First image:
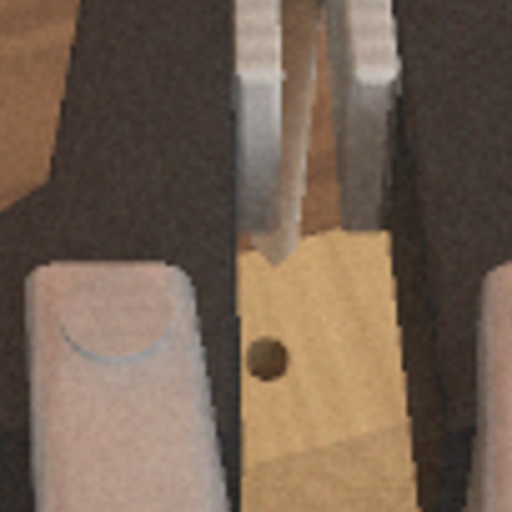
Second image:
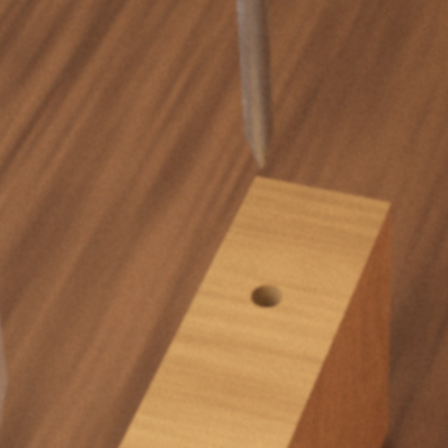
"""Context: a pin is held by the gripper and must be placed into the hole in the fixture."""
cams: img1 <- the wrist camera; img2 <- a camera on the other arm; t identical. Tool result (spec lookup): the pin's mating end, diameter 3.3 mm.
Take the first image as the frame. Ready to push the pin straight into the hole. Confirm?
Yes. It's lined up and straight, so slide it straight in.
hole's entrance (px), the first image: (267, 359)
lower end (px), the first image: (273, 265)
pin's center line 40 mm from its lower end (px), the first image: (294, 12)
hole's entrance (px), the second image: (266, 296)
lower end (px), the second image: (261, 166)
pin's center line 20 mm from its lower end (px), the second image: (253, 26)
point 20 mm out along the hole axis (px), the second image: (260, 175)
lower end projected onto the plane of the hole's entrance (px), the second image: (268, 296)
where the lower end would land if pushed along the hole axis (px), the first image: (266, 357)
